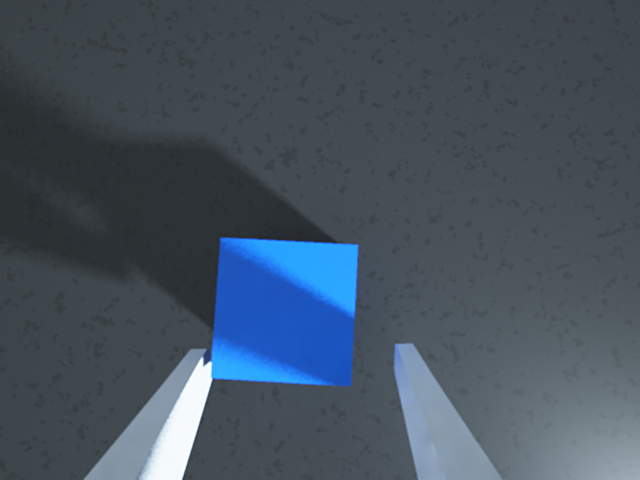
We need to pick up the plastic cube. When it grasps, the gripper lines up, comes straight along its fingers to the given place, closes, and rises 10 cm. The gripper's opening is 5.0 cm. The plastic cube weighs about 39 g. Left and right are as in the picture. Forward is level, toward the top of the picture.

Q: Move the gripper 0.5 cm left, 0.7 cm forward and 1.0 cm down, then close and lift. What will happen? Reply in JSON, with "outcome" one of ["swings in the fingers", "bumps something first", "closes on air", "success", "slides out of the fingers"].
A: {"outcome": "success"}

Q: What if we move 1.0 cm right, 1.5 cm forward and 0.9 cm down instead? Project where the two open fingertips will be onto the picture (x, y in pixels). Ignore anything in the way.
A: (253, 301) and (421, 297)
